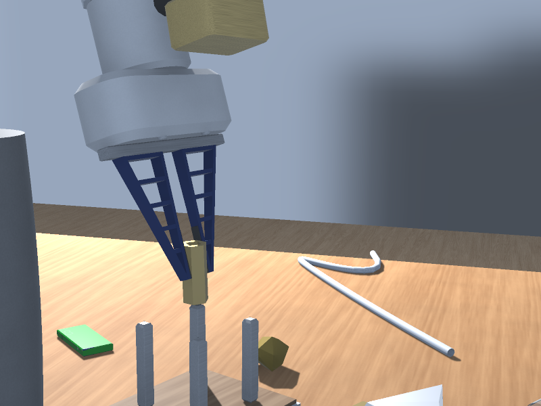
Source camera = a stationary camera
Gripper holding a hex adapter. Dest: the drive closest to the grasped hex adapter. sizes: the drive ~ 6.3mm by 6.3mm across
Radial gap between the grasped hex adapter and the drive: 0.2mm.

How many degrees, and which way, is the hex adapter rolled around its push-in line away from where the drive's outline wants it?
28° clockwise.
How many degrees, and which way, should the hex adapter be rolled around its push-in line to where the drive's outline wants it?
28° counterclockwise.
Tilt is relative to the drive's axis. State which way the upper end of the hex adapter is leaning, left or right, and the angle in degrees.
Left, 2 degrees
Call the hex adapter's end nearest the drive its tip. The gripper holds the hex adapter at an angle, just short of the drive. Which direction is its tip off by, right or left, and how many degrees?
Right, 2 degrees
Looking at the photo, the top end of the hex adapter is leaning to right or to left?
left
